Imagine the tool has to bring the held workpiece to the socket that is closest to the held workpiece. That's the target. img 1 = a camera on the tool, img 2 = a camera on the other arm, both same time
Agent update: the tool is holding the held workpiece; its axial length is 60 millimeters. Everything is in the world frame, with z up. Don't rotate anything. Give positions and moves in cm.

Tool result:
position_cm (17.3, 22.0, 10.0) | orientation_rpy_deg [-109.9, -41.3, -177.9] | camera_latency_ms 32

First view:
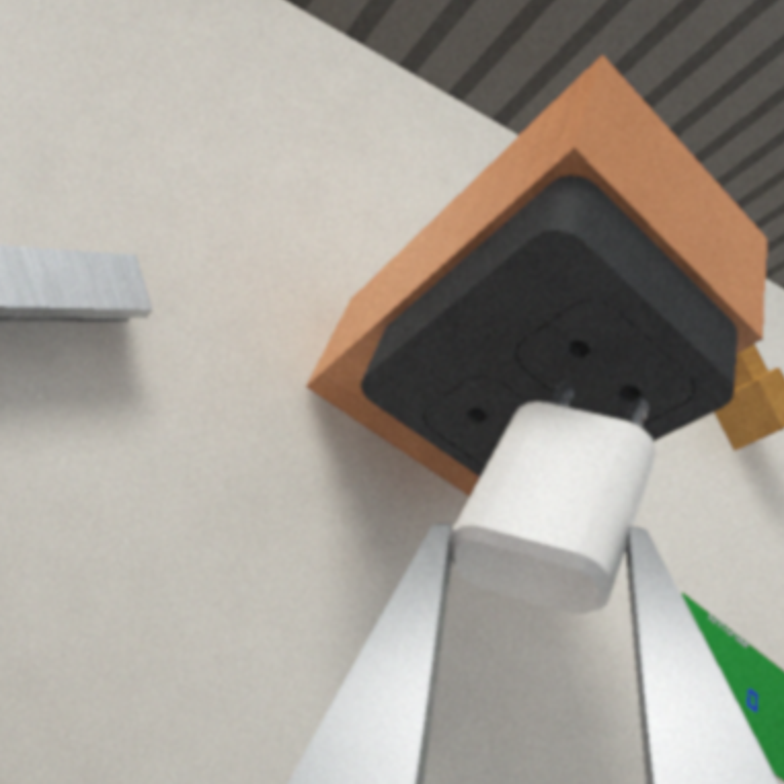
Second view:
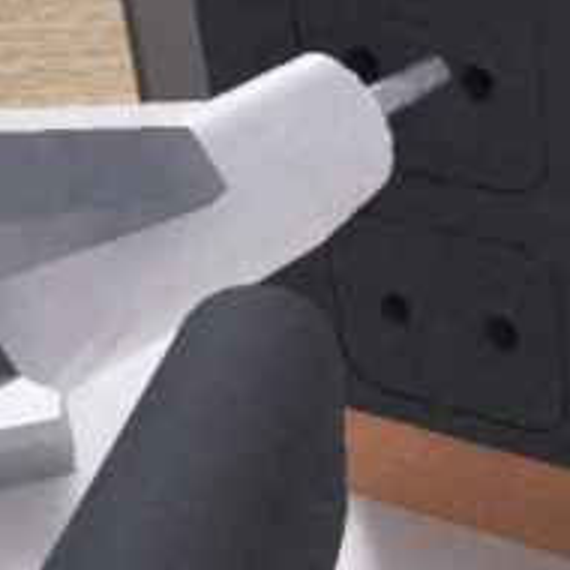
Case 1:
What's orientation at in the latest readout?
[-109.9, -41.3, -177.9]
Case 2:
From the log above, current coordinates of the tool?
(17.3, 22.0, 10.0)
